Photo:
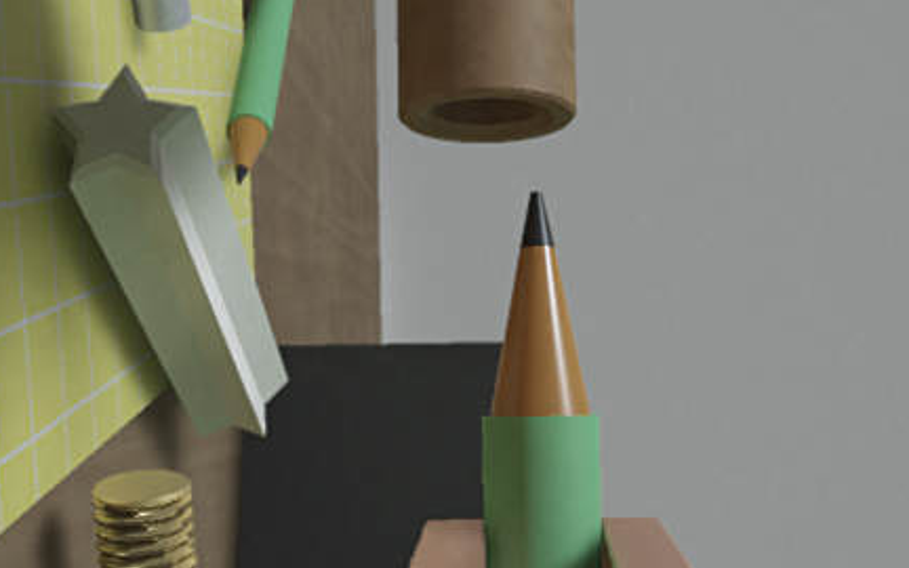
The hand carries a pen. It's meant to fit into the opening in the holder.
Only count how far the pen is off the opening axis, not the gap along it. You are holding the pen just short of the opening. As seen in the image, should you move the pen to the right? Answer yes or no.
No
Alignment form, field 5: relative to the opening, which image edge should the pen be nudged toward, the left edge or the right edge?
Left edge
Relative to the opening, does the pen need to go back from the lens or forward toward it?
Back from the lens, 8.8 mm.
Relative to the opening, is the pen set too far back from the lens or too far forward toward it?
Too far forward toward the lens, 8.8 mm.
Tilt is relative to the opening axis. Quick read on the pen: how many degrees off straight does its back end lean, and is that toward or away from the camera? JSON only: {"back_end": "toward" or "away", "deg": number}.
{"back_end": "away", "deg": 6.2}
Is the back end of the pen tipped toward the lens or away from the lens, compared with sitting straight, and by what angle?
Away from the lens, 6.2°
